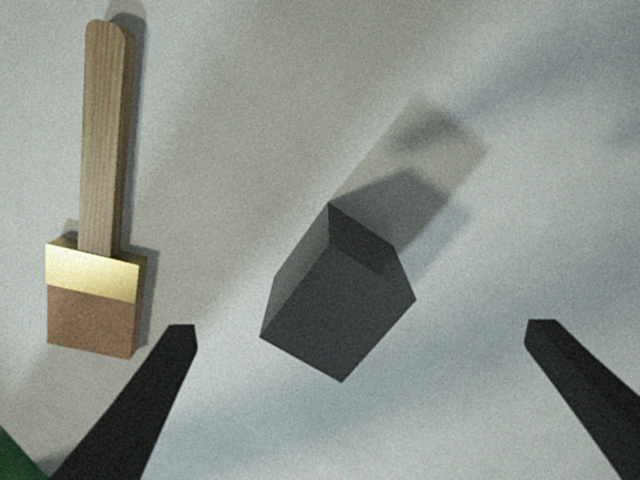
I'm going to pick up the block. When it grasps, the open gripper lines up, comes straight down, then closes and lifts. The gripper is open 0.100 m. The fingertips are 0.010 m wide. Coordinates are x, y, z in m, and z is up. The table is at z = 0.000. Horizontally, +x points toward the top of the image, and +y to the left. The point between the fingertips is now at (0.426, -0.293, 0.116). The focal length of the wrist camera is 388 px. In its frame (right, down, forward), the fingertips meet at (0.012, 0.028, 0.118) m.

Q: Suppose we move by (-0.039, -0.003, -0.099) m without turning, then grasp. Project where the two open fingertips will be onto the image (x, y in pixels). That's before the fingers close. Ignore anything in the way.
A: (261, 288) and (434, 286)

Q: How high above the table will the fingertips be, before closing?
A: 0.017 m

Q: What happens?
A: It's held firmly, and lifts cleanly.
